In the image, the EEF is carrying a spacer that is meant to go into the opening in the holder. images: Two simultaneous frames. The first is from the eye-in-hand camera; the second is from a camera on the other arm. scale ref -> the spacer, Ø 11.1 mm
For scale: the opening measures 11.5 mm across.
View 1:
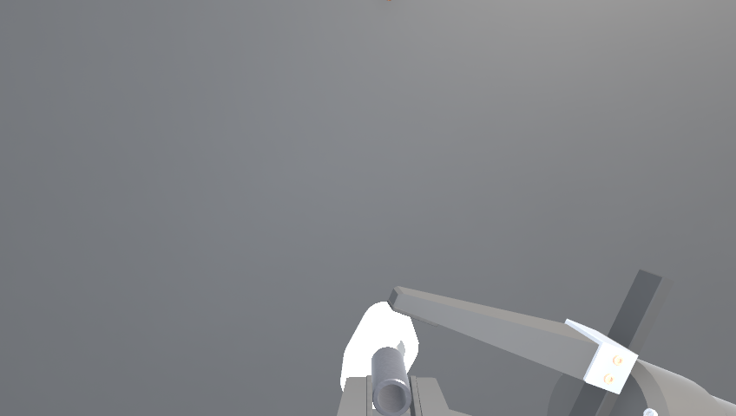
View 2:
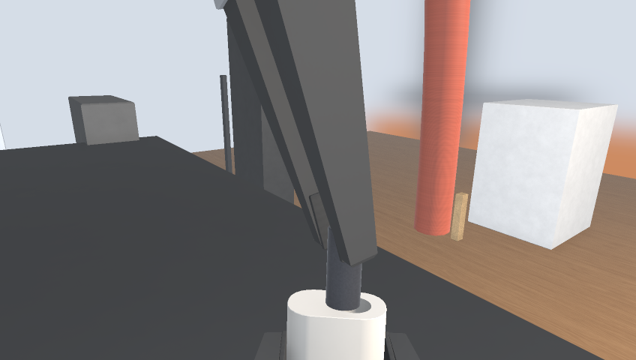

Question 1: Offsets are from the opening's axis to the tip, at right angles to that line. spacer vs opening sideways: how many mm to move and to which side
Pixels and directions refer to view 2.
3.4 mm, right

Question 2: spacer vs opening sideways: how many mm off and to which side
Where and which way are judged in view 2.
3.4 mm, left

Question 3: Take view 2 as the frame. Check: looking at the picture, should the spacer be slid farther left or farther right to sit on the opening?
Farther right

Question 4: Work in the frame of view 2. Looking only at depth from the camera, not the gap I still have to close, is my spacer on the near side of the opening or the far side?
It's on the near side.

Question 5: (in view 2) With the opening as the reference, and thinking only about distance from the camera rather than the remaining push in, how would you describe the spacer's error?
Closer to the camera than the target
